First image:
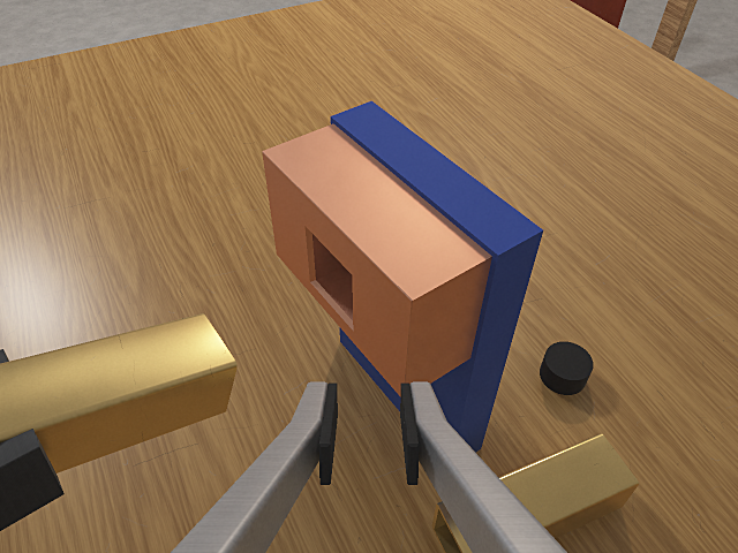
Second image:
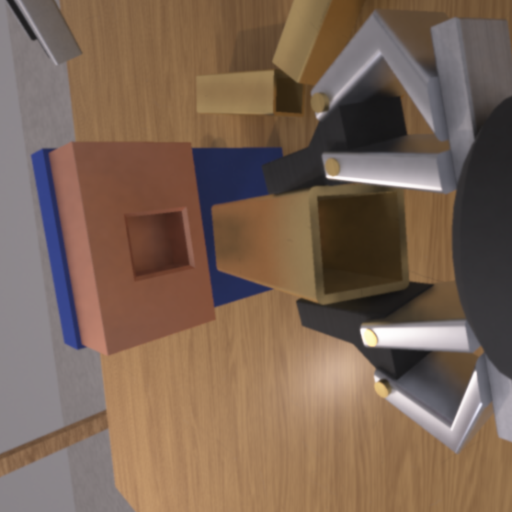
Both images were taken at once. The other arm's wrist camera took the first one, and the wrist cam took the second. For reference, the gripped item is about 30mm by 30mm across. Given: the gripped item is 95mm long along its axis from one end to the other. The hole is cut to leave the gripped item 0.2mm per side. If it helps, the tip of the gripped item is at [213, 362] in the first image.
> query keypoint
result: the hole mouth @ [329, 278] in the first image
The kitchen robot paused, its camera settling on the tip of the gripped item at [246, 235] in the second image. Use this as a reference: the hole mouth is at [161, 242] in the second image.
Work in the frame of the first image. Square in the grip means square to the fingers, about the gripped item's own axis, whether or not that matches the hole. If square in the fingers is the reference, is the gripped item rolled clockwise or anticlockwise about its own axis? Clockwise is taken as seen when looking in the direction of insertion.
clockwise
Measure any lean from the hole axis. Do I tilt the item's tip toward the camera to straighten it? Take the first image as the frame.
Yes.
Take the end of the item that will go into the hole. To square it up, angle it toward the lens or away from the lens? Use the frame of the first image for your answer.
Toward the lens
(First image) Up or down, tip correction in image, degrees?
Up 10.3°
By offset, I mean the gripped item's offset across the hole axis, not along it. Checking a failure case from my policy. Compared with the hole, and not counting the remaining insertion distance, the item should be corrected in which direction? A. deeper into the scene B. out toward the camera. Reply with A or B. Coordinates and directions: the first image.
B
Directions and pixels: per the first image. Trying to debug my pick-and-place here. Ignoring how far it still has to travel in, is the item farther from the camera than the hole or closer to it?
Farther
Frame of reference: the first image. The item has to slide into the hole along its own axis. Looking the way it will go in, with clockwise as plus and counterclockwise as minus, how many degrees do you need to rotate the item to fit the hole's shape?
-3.1°
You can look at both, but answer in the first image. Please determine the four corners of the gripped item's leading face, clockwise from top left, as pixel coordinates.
[202, 310], [238, 364], [225, 414], [192, 361]
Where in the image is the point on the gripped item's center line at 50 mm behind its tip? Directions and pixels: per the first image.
[82, 403]
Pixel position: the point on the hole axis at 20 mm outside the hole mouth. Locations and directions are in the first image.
[287, 299]
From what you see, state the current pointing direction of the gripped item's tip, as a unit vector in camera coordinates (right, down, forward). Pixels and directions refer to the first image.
[0.76, -0.19, 0.62]
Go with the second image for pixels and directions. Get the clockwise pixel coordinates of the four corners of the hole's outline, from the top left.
[128, 217], [183, 210], [191, 265], [137, 277]
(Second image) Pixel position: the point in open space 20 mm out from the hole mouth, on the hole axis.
[180, 242]
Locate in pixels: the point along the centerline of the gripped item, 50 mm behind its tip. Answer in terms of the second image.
[292, 237]
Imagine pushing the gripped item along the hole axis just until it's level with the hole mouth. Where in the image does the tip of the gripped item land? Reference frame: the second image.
[184, 236]
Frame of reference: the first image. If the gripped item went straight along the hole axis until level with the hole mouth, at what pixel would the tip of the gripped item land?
[331, 301]
